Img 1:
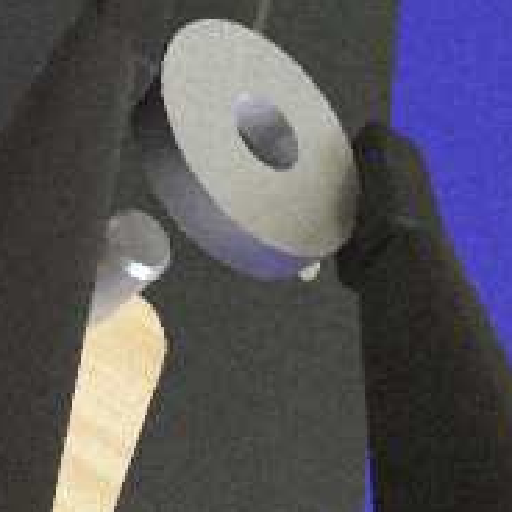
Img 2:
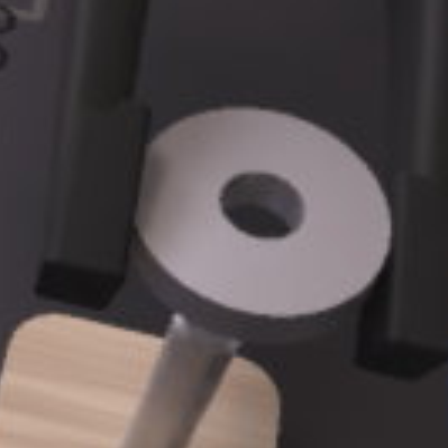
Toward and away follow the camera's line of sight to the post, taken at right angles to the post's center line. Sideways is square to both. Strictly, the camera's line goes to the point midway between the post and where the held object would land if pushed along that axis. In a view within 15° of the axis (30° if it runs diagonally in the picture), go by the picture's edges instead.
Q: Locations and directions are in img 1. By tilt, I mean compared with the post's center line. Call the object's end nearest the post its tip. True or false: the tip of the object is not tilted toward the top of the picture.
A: False
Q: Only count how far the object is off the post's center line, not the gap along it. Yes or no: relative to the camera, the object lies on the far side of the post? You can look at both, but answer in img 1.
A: Yes
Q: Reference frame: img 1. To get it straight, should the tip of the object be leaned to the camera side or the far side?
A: Lean it 3° to the far side.
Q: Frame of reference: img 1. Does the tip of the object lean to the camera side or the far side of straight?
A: It leans to the camera side, by 3°.
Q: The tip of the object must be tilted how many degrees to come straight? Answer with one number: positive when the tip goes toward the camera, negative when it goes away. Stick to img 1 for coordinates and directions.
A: -3°
